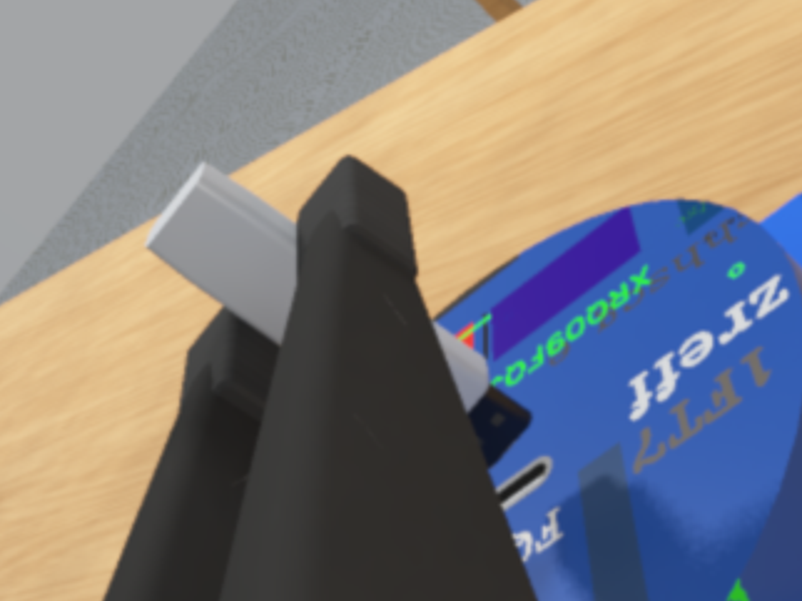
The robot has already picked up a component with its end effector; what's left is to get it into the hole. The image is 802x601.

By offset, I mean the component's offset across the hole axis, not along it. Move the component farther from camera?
Yes
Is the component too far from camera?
No
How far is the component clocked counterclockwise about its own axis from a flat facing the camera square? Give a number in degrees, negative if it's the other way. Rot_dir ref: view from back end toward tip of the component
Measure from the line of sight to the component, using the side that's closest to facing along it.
-24
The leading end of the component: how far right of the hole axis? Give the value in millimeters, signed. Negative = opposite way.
3.0
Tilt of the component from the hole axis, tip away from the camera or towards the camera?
towards
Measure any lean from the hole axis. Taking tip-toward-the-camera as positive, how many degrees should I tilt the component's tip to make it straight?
-3 degrees
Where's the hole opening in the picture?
(516, 487)
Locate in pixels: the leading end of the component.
(510, 441)
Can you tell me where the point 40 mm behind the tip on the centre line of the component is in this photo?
(215, 233)
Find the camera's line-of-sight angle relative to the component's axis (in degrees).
66°
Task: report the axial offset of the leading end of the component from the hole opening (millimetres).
6.8 mm
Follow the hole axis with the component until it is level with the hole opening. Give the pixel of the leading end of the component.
(551, 483)
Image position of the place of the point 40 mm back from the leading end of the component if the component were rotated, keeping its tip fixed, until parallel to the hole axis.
(258, 186)
